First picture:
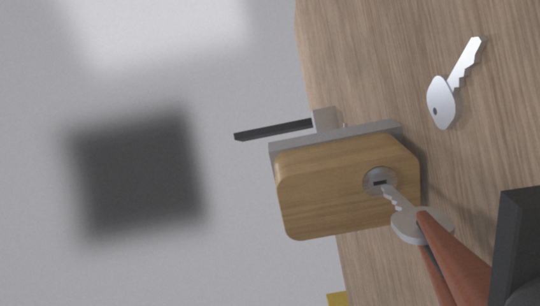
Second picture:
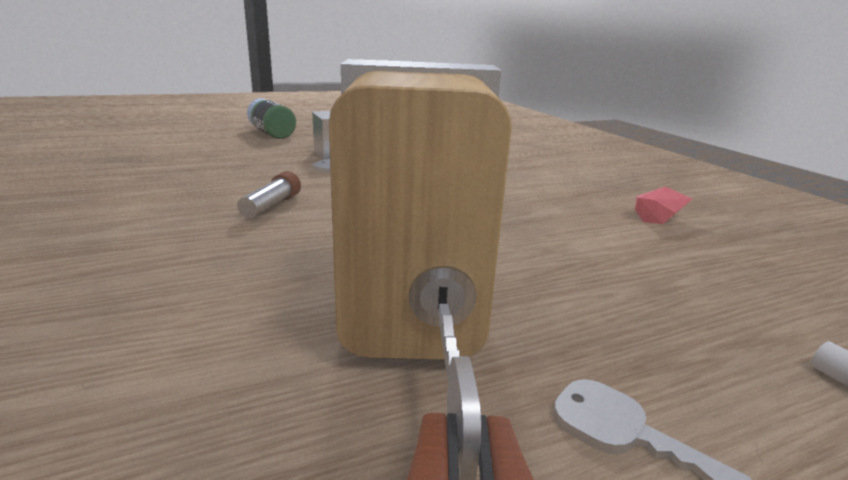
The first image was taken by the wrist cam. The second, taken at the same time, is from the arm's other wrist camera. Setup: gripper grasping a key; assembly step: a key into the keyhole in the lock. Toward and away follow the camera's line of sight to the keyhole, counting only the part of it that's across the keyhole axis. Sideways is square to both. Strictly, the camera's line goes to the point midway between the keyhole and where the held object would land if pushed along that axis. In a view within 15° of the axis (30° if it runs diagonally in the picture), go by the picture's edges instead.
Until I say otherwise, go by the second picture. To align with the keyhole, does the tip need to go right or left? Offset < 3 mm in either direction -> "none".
none
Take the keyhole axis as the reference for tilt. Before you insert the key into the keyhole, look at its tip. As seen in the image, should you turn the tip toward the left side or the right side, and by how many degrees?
The right side, 3 degrees
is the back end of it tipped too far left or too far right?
right
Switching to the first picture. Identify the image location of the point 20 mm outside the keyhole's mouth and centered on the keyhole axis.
(393, 200)
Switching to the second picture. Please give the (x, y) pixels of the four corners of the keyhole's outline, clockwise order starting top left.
(438, 286), (447, 286), (446, 309), (437, 309)
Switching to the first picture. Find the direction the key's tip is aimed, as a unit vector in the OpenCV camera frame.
[-0.08, -0.30, 0.95]
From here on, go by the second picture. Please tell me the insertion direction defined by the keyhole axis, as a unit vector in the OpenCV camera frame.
[-0.01, -0.40, 0.92]
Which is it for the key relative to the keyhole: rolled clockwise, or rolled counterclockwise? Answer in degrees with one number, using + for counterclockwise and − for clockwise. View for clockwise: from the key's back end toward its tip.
0
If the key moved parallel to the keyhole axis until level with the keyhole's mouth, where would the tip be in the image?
(442, 298)
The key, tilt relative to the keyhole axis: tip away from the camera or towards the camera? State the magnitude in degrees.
Towards, 4°
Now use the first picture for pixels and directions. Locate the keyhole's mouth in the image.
(380, 182)
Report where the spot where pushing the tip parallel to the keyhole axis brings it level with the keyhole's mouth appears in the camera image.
(380, 182)
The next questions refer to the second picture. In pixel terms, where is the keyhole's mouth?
(442, 298)
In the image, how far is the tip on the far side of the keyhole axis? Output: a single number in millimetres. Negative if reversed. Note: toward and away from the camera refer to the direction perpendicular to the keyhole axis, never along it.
0.0
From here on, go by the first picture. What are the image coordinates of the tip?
(383, 186)
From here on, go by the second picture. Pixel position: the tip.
(443, 307)
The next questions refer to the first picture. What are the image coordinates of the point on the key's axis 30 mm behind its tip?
(408, 212)
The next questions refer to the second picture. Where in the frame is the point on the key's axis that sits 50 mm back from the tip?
(467, 450)
